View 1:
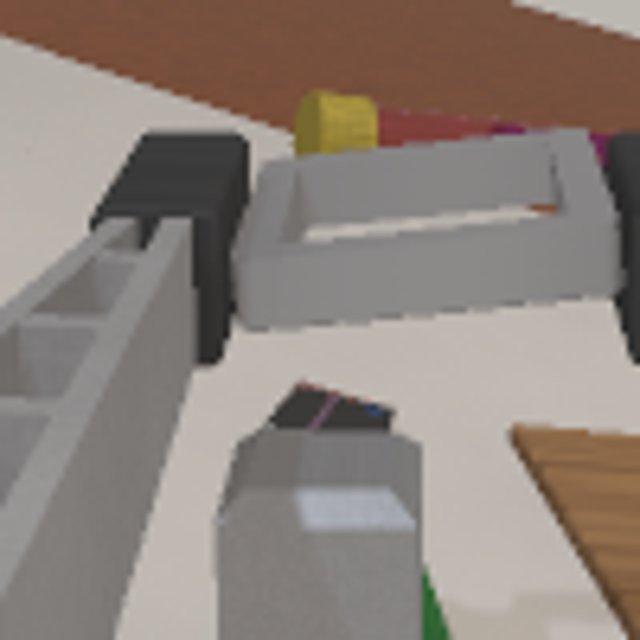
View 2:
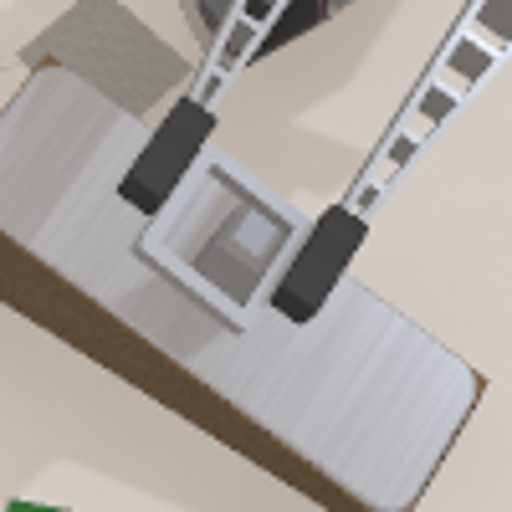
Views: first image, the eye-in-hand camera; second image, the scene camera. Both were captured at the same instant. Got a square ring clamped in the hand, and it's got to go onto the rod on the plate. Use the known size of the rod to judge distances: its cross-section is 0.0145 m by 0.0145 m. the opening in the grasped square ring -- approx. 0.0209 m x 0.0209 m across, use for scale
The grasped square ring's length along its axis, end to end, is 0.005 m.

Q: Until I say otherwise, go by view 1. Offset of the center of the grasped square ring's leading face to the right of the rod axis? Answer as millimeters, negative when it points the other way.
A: +8
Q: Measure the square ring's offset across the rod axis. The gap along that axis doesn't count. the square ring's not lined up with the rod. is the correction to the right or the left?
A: to the left
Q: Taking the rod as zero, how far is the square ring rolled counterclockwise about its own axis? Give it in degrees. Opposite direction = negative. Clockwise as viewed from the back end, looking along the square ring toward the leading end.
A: +1
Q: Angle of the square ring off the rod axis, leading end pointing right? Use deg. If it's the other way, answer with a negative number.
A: +6
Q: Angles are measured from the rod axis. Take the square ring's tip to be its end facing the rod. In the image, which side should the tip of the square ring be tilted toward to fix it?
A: Left
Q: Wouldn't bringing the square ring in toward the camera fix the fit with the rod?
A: Yes
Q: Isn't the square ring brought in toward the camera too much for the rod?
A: No
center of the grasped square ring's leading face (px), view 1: (430,255)
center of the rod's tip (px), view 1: (322,459)
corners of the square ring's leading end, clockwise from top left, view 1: (270,221), (591,187), (626,295), (237,335)
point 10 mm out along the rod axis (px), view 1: (320,333)
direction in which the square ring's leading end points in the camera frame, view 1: [0.11, 0.98, 0.15]
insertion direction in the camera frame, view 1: [0.00, 0.99, 0.15]
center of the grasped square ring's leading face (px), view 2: (218,241)
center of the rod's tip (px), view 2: (265,234)
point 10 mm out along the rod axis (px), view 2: (279,218)
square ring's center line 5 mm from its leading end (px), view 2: (227,235)
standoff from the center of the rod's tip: 12 mm
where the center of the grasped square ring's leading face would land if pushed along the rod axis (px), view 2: (202,259)
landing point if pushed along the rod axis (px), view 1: (430,393)
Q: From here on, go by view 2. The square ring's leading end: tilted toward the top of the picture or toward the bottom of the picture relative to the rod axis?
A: up
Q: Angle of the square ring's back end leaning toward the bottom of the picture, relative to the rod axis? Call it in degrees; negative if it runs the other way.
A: +3
